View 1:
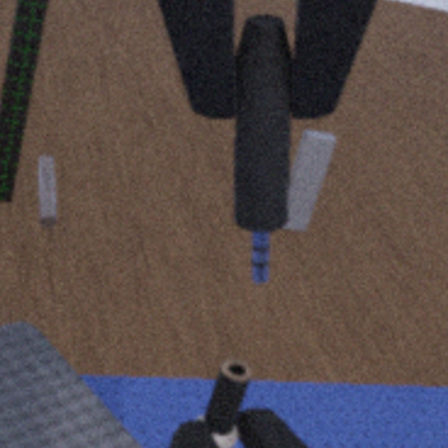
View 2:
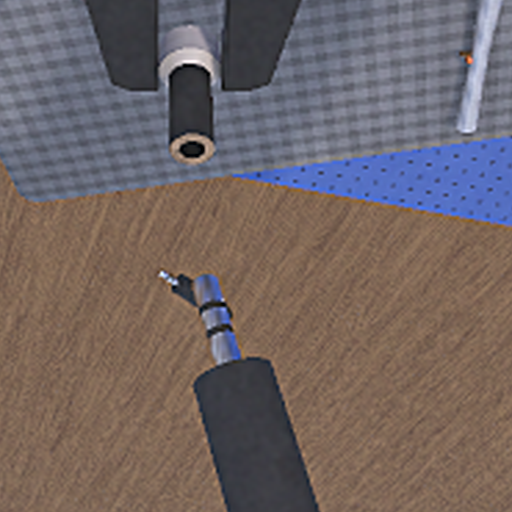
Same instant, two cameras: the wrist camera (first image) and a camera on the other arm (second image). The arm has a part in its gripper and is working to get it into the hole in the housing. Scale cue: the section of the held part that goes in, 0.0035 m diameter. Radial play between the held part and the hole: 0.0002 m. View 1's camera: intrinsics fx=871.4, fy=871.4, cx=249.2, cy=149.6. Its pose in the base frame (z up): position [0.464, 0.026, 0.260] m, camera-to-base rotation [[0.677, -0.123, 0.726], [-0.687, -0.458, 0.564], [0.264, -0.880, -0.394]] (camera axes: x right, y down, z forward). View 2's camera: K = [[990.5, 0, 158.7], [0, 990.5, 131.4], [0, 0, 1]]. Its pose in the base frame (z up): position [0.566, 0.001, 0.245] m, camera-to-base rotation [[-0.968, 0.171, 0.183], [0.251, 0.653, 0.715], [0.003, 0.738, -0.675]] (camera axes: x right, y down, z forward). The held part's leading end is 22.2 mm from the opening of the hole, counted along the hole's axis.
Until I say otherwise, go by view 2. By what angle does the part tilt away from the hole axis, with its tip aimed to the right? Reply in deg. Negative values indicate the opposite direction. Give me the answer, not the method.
-13
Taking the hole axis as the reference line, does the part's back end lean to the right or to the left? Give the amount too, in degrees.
13° right
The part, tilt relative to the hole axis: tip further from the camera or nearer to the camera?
Nearer
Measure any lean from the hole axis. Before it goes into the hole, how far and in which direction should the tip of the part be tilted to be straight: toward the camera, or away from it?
8° away from the camera
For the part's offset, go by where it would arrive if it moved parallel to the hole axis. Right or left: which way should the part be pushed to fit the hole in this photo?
It should be pushed to the left.
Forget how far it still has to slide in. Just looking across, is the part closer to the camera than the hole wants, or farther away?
farther away
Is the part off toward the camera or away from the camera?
away from the camera
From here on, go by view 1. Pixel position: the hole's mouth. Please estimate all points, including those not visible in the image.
(236, 369)
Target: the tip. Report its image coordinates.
(260, 280)
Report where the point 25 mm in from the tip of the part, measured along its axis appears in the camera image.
(262, 167)
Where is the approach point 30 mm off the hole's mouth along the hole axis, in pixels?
(277, 250)
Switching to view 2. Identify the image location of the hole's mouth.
(192, 149)
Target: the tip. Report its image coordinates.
(203, 278)
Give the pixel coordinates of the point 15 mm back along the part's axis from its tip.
(234, 383)
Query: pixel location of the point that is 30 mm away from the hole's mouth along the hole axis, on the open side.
(197, 325)
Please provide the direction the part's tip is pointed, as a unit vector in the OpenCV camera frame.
[-0.24, -0.79, 0.57]
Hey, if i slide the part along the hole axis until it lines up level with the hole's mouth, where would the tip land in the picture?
(198, 153)
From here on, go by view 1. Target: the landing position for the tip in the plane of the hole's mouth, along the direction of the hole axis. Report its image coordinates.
(230, 367)
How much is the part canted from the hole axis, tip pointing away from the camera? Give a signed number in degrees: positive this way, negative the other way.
4
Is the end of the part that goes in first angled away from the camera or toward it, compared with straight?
away
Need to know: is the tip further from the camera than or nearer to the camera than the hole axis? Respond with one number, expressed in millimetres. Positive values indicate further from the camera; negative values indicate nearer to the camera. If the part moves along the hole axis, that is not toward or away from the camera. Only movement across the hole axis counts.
0
